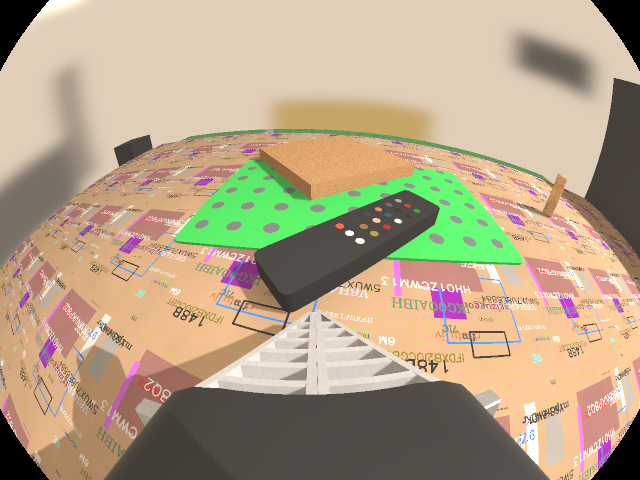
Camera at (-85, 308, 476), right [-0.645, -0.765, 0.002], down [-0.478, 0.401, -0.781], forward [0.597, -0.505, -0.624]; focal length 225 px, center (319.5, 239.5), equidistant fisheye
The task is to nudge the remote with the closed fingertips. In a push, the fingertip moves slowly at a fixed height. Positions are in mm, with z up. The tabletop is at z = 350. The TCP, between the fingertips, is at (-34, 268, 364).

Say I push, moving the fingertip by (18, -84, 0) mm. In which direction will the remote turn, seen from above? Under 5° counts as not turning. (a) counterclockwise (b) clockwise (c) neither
c

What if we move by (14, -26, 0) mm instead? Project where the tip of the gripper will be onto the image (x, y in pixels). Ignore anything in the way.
(333, 286)

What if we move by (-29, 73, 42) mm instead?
(184, 434)

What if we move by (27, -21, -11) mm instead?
(314, 288)
